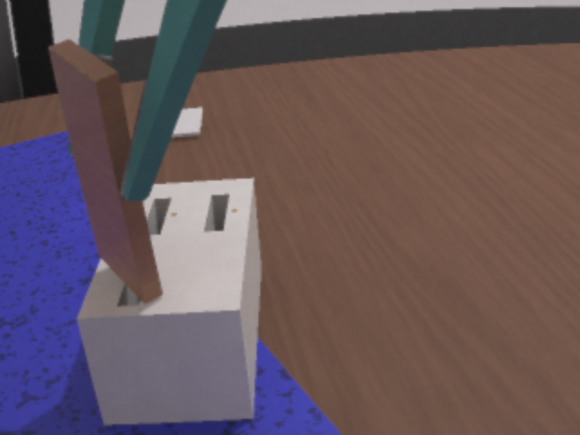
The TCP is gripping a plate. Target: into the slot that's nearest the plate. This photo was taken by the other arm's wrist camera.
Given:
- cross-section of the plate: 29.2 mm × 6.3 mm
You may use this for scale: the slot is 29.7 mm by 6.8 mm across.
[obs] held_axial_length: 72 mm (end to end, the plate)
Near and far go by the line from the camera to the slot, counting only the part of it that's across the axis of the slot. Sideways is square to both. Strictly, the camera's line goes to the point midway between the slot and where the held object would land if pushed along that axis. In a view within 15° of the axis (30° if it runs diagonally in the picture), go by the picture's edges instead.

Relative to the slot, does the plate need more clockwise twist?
Yes.
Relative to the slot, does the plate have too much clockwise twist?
No.
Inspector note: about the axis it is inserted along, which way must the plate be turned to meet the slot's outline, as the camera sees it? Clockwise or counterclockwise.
clockwise
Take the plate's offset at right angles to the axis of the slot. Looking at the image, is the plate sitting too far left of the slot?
Yes
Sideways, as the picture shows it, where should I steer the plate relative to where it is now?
Further right
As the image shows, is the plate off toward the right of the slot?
No
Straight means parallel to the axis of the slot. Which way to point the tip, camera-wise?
Toward the camera.
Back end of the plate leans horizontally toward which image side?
Left
